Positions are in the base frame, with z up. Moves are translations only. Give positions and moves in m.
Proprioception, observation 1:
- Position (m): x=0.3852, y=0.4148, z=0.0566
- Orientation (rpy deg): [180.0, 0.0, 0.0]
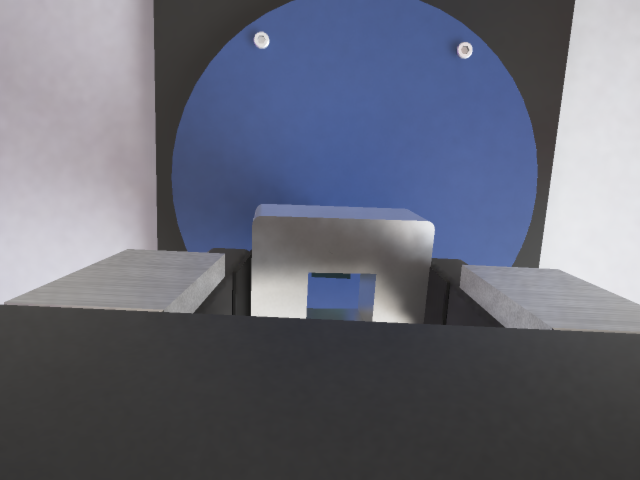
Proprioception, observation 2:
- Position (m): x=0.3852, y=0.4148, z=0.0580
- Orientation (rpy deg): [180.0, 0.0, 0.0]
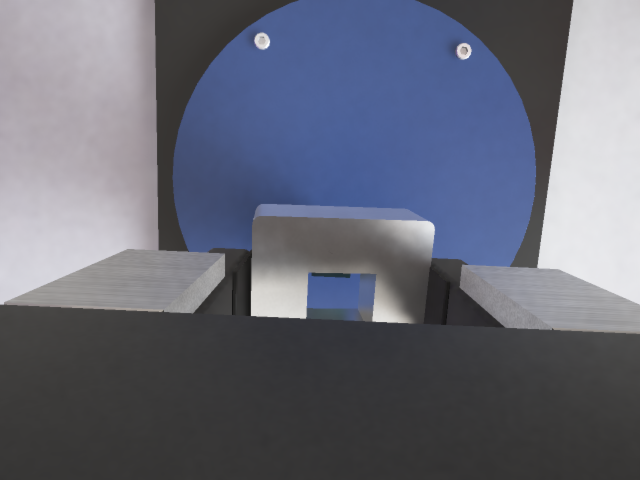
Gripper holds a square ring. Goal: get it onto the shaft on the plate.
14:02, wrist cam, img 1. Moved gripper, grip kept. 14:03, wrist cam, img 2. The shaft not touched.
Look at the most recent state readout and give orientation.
[180.0, 0.0, 0.0]
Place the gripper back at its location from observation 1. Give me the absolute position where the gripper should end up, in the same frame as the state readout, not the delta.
x=0.3852, y=0.4148, z=0.0566
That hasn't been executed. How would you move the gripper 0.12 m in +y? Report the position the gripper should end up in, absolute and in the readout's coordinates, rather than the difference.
x=0.3852, y=0.5348, z=0.0580
